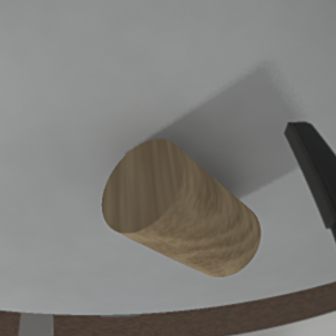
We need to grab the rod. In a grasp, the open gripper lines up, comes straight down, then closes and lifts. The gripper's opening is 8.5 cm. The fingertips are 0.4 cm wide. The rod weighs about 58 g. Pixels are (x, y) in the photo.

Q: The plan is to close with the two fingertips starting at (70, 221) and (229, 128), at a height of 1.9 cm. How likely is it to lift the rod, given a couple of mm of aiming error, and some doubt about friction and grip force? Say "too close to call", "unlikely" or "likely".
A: too close to call
